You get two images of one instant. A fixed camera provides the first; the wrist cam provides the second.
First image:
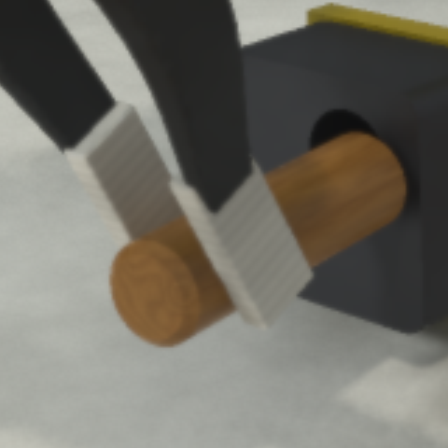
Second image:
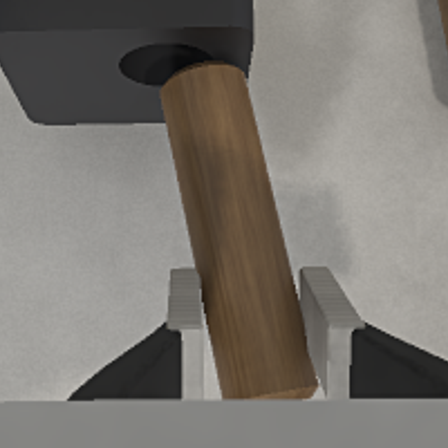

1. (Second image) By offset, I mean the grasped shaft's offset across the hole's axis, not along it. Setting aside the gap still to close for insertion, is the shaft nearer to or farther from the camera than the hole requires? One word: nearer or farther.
farther
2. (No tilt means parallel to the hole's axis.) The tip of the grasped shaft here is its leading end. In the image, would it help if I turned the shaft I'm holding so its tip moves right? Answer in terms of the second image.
Yes
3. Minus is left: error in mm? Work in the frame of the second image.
7.0 mm
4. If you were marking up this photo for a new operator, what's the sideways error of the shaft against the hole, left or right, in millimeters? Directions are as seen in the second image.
Right, 7.0 mm
